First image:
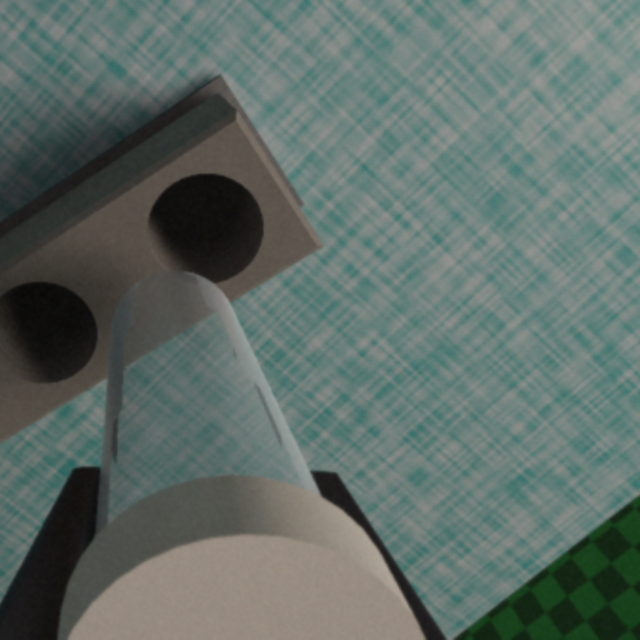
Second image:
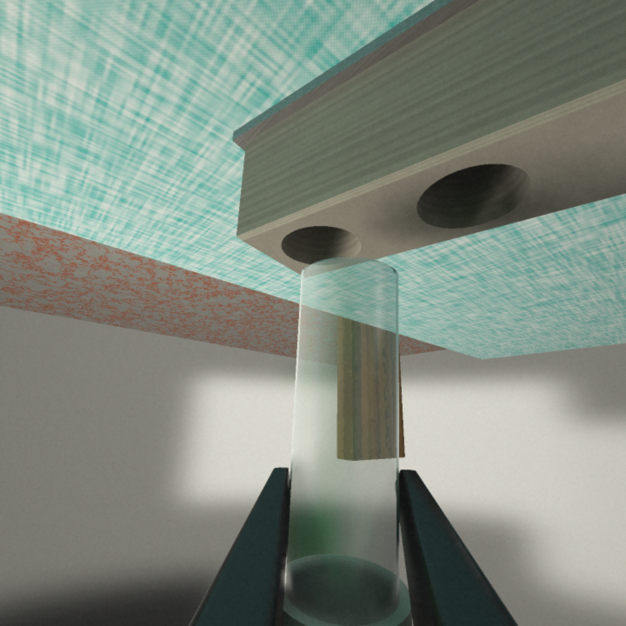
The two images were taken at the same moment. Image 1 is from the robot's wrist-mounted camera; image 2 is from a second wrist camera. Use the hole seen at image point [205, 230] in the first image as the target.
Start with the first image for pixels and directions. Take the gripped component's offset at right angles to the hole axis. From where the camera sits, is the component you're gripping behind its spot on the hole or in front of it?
Behind
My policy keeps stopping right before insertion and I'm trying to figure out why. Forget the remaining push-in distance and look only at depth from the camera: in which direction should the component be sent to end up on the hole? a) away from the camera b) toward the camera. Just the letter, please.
b
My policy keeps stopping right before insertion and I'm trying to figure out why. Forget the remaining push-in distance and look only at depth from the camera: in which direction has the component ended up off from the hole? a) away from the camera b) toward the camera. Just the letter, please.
a
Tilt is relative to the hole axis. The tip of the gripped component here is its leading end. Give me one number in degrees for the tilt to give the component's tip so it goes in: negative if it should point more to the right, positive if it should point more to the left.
-2°
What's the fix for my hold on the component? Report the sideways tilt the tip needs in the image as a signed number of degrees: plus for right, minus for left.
2°
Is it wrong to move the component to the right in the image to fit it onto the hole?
No
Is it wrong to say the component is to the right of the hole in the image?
Yes
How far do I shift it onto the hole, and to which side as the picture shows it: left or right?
11.0 mm to the right
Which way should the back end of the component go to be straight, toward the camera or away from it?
Away from the camera, by 5°.
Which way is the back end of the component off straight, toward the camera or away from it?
Toward the camera, by 5°.
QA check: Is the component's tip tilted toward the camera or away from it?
The tip is tilted 5° away from the camera.
